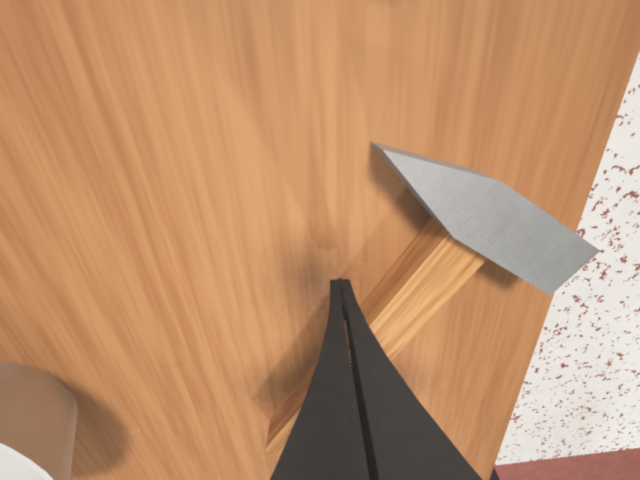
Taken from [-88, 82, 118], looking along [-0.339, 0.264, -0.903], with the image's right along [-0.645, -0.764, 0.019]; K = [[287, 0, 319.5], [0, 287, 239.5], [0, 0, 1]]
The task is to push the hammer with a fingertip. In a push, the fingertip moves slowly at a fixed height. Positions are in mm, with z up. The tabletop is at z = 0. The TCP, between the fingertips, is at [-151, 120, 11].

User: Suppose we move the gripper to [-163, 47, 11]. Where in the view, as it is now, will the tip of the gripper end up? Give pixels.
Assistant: [505, 200]

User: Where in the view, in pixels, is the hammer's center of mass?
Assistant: [470, 237]

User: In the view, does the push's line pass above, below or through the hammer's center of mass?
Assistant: Above it

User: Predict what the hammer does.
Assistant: It slides, and turns clockwise by about 15° (seen from above).

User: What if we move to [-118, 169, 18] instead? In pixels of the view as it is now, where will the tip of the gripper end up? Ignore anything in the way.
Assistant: [204, 307]

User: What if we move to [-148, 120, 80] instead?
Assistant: [356, 452]

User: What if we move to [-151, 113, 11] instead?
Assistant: [352, 275]
